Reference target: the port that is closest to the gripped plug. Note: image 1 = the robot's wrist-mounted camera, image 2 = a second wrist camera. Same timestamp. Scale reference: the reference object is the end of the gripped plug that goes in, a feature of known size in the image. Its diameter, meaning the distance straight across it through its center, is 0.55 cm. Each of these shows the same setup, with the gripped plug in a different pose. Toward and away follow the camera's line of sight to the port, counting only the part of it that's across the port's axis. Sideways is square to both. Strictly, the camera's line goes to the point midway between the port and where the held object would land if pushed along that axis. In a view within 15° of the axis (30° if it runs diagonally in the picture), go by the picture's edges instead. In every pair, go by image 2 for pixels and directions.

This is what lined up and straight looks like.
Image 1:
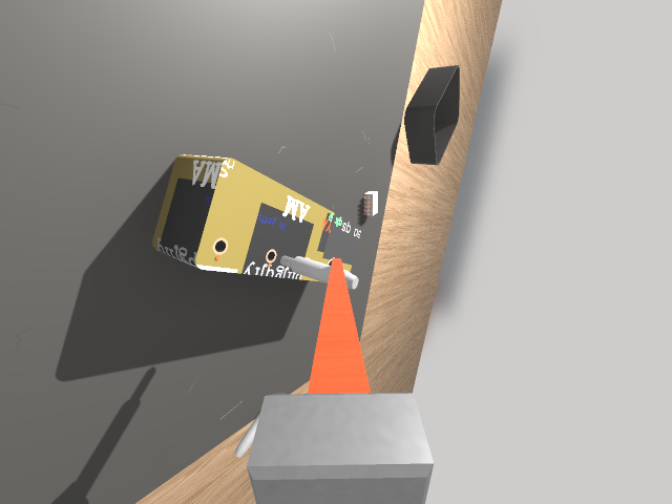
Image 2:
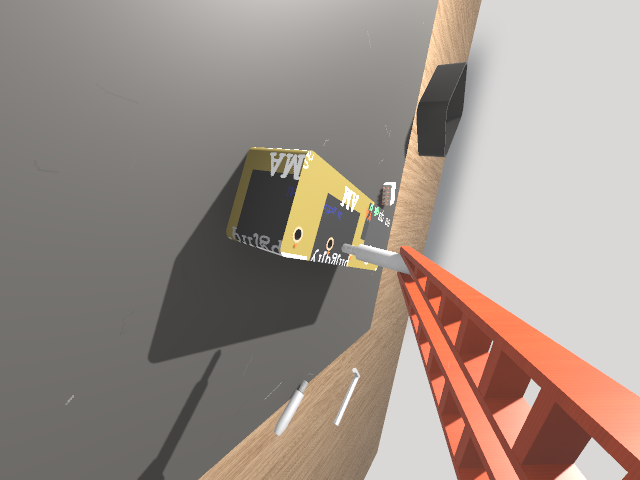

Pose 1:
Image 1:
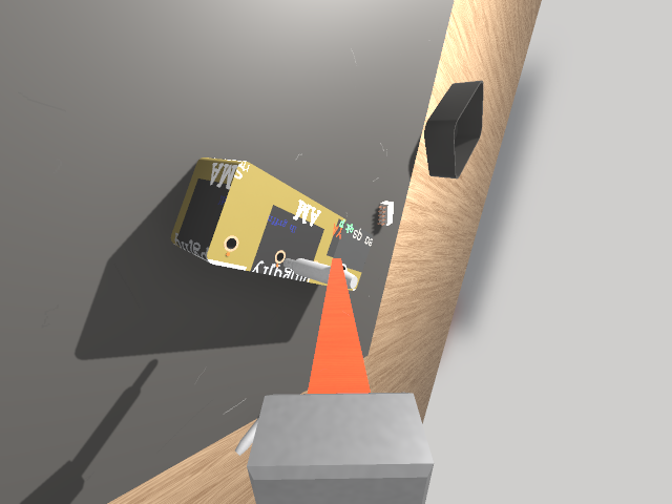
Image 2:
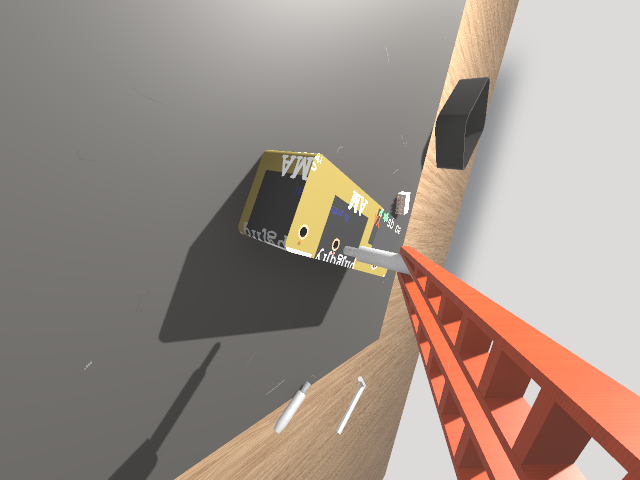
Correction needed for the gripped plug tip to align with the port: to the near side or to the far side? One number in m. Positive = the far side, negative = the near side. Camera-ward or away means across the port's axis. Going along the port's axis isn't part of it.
0.0035
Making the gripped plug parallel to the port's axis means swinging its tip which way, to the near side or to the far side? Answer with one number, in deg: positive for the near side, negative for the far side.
1
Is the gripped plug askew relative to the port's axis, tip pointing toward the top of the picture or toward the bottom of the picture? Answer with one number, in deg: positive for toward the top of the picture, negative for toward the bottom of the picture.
-4
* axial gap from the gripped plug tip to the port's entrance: 0.0096 m

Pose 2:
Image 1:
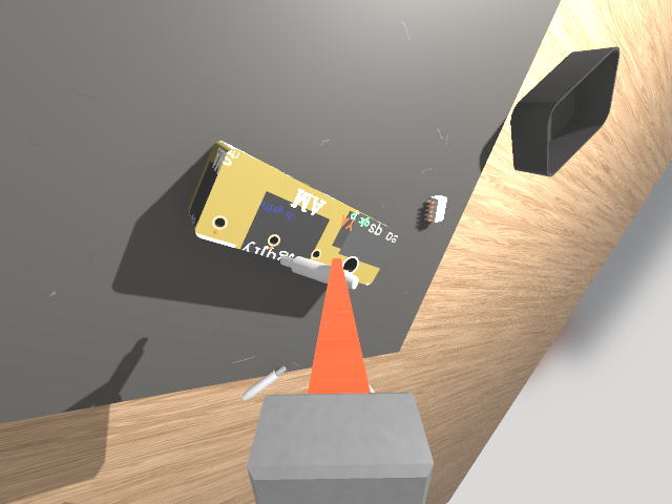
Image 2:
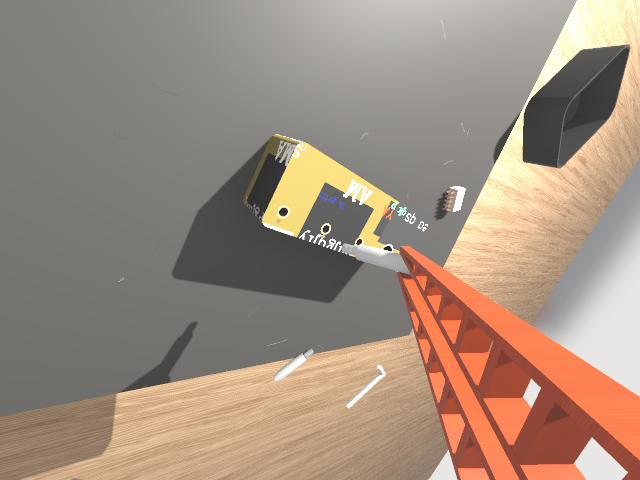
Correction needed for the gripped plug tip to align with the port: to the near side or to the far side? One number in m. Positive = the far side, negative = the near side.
0.0028
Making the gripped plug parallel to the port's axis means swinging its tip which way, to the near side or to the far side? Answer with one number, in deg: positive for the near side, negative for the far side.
-17
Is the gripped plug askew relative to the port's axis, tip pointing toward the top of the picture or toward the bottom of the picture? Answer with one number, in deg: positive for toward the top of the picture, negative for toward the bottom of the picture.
-20
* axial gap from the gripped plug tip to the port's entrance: 0.0268 m
